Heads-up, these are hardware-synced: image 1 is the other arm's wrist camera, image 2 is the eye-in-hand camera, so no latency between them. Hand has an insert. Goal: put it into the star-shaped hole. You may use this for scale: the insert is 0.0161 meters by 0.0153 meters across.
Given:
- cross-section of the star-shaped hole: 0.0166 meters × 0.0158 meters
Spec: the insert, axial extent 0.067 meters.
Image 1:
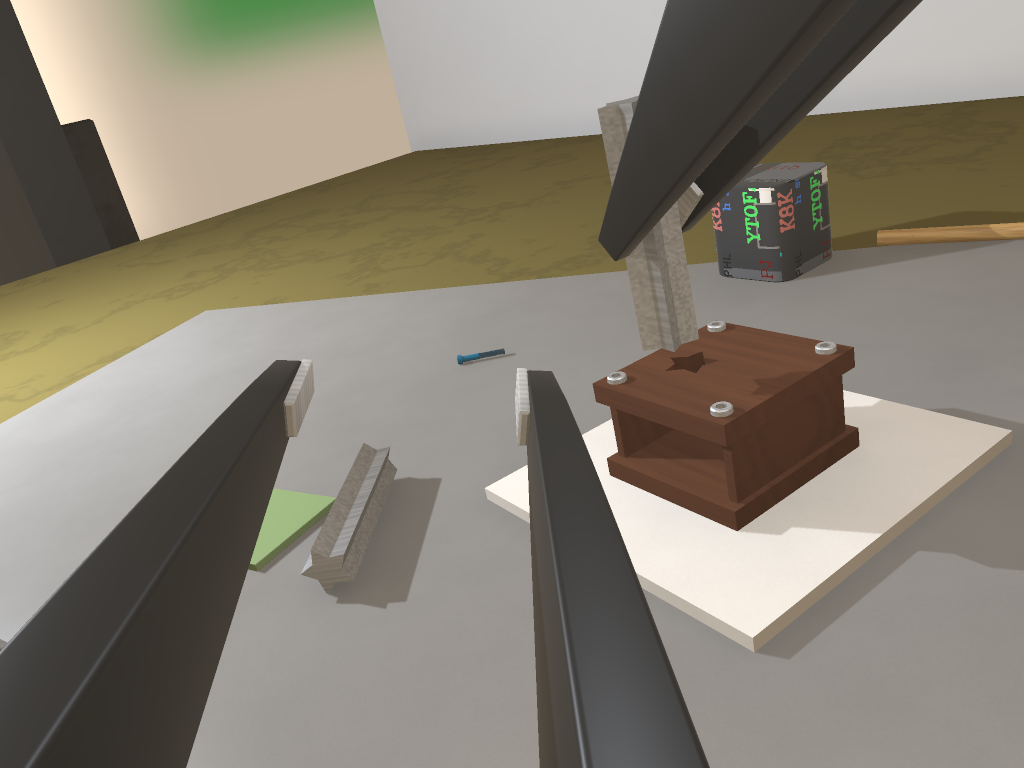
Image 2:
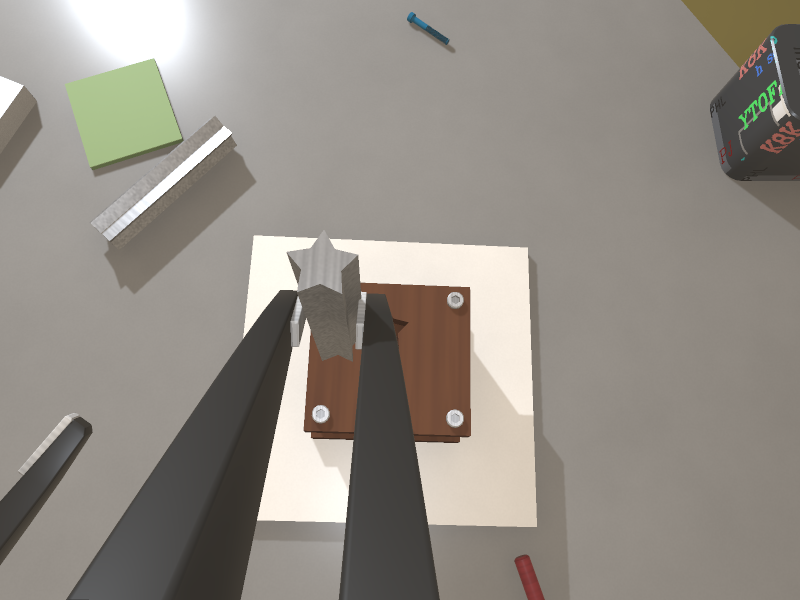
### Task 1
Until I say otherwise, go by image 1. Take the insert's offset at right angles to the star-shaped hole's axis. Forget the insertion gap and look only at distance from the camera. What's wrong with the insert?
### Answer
Too close to the camera.

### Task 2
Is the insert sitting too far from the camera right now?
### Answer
No

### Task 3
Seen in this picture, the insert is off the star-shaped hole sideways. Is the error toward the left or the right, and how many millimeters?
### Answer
Toward the left, 5 mm

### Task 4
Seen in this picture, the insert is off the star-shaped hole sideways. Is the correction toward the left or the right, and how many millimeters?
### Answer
Toward the right, 5 mm
